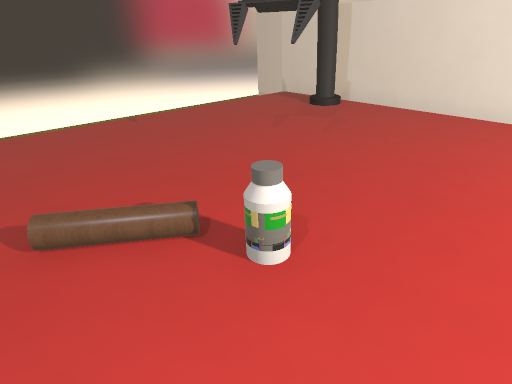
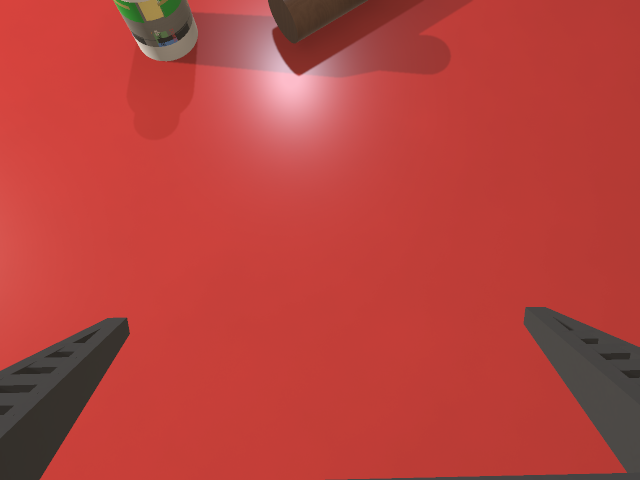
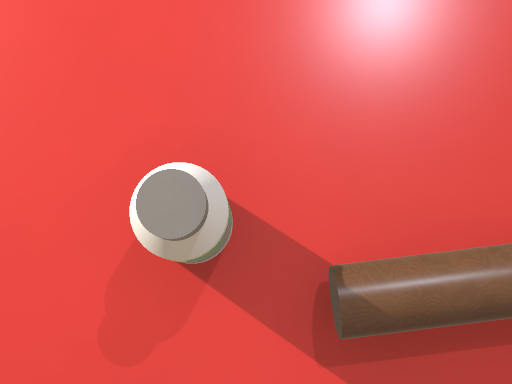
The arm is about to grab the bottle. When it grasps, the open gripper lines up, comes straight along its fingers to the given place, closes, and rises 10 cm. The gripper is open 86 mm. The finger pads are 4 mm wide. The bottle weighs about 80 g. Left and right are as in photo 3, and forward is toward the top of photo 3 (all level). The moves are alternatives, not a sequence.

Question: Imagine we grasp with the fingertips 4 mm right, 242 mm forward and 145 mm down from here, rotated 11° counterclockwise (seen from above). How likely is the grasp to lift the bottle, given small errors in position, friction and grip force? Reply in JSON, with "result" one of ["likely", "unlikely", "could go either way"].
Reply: {"result": "could go either way"}

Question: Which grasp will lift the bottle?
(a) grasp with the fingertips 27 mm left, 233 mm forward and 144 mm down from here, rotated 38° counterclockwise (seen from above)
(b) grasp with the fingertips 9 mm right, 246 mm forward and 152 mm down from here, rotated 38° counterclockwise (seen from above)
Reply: (b)

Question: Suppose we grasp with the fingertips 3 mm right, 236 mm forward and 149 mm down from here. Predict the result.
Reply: A finger catches its edge, and pushes it aside.

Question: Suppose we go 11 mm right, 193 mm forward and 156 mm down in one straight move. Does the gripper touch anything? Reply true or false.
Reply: false
